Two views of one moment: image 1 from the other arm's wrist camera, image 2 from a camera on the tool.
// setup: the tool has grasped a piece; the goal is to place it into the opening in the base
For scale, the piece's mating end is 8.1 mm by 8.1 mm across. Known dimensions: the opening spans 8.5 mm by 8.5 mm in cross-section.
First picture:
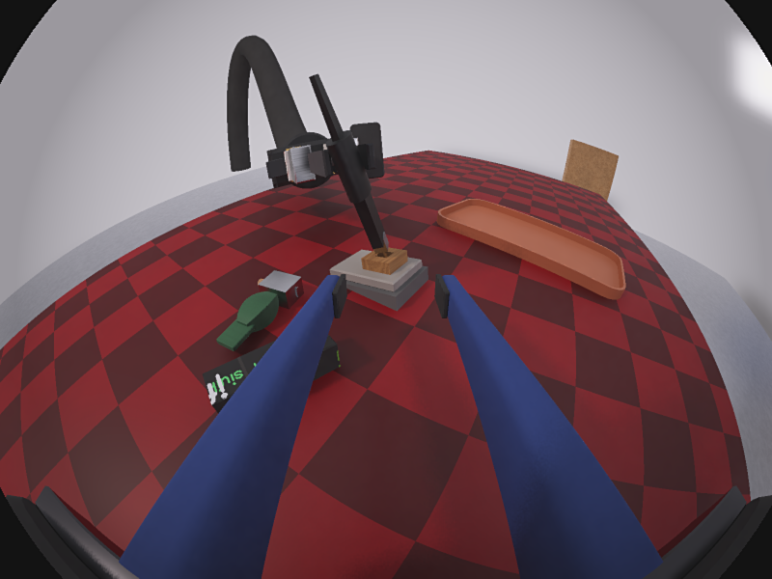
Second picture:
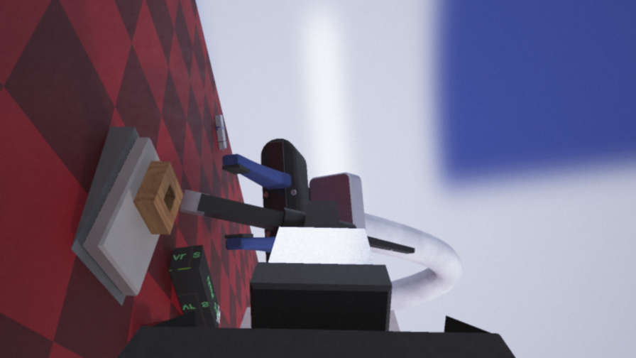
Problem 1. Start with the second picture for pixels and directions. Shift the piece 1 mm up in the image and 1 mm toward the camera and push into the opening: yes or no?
No. Swing the piece's tail end 12° up in the image and 17° toward the camera, pivoting on its tip. Turn it 26° clockwise, as seen from its tail end. Then make that move, and slide it straight in.
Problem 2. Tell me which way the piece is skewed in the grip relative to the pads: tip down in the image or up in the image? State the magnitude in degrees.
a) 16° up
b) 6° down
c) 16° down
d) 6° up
a
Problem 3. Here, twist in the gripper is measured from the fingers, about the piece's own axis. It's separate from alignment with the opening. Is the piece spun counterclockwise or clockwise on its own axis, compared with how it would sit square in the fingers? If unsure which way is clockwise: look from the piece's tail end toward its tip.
Clockwise
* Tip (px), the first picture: (382,248)
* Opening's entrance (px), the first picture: (384,254)
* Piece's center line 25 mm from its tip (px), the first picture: (369,216)
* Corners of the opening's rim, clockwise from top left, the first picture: (375,255), (382,250), (393,252), (386,257)
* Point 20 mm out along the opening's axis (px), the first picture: (380,224)
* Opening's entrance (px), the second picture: (170,198)
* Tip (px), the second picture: (182,200)
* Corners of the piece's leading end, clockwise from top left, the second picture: (184,189), (185,193), (180,211), (179,208)
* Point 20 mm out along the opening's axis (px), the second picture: (219,199)
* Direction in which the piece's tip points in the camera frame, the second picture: [-0.93, -0.24, -0.27]
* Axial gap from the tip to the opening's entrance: 5 mm
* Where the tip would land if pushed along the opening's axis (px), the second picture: (171,200)
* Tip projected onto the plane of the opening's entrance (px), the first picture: (383,255)
